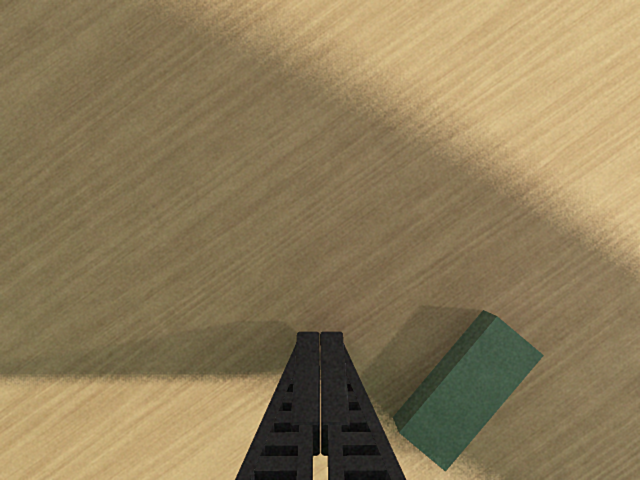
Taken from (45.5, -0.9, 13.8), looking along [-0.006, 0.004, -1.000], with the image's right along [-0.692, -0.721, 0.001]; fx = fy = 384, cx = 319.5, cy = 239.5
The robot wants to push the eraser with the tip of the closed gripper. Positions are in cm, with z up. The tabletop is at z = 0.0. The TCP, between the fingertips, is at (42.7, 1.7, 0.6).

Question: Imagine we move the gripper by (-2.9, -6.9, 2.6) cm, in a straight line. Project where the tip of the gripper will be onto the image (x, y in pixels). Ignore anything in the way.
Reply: (573, 276)

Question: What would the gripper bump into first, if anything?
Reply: Nothing

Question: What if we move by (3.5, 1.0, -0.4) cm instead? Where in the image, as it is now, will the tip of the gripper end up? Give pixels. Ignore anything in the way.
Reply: (230, 291)
